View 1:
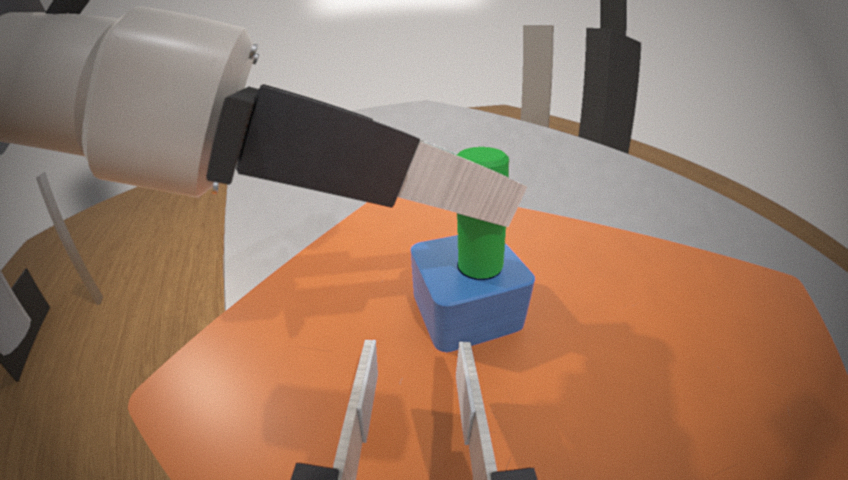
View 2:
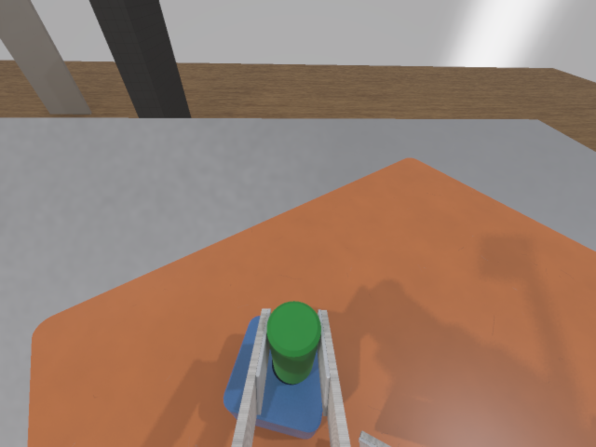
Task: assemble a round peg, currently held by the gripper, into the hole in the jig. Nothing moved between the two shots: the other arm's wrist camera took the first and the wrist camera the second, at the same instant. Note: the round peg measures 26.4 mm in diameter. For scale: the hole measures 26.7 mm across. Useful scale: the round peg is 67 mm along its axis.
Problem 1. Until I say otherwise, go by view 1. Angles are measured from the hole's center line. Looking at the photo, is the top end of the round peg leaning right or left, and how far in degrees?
Left, 3°
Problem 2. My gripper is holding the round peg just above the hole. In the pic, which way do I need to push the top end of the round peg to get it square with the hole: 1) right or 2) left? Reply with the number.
1
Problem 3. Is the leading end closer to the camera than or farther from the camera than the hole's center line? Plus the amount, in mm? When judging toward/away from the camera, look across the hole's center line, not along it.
0.9 mm closer
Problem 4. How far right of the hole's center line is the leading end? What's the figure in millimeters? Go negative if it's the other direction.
+0.8
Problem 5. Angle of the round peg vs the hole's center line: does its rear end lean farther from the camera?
no
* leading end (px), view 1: [480, 265]
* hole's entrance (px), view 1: [479, 265]
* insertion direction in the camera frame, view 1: [0.04, 0.85, 0.53]
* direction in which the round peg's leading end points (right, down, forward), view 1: [0.09, 0.83, 0.55]
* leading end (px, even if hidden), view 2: [293, 361]
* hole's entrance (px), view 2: [291, 362]
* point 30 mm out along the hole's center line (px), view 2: [291, 346]
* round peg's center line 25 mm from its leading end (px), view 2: [293, 351]
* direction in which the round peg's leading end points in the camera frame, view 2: [-0.02, 0.67, 0.74]
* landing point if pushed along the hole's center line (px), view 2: [293, 362]
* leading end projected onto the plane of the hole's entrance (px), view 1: [480, 266]
